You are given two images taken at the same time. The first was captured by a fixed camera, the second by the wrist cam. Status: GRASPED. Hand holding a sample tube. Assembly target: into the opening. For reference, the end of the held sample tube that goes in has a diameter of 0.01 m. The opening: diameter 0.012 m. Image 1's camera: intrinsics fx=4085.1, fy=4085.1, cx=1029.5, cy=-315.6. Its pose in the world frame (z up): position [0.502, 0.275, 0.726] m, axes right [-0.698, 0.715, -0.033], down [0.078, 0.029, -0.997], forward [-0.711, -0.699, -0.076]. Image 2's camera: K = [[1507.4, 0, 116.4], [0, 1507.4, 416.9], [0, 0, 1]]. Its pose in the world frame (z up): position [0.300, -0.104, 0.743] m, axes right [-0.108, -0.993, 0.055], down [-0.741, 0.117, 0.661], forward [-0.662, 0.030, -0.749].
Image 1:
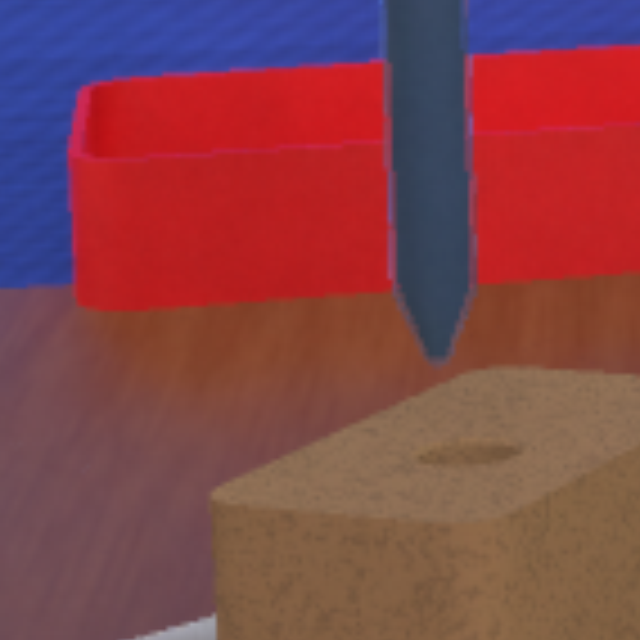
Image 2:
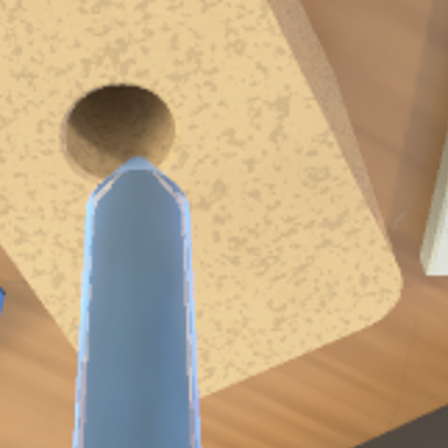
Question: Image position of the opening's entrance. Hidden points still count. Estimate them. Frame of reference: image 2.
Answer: [120, 136]

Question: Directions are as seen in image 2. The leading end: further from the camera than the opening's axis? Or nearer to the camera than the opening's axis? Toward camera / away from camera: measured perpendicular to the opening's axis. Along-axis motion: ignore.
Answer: nearer

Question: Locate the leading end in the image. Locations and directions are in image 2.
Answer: [137, 167]

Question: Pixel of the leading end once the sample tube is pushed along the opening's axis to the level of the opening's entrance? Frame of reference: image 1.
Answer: [442, 454]

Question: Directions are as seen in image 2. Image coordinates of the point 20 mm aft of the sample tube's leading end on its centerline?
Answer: [137, 279]

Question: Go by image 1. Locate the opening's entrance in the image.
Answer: [468, 451]

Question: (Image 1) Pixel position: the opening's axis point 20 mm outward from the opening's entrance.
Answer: [460, 283]

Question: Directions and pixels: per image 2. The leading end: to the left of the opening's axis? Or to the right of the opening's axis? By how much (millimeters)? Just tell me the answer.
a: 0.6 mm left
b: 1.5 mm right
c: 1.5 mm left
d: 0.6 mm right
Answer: b

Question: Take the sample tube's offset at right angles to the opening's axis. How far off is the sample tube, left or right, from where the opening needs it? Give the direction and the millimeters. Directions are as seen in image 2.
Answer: 1.5 mm right

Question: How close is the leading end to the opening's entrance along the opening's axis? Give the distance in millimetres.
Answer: 10.8 mm

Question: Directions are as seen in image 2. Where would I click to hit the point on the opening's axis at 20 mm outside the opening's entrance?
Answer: [131, 243]

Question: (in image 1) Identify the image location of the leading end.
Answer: [438, 363]

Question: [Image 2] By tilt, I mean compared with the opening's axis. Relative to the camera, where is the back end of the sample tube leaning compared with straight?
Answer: Toward the camera

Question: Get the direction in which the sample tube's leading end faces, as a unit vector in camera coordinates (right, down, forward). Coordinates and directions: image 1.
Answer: [0.02, 0.99, 0.15]

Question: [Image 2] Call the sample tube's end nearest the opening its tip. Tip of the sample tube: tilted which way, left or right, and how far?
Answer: 4° to the right

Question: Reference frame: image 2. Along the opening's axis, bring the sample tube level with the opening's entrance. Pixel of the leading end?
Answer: [131, 112]
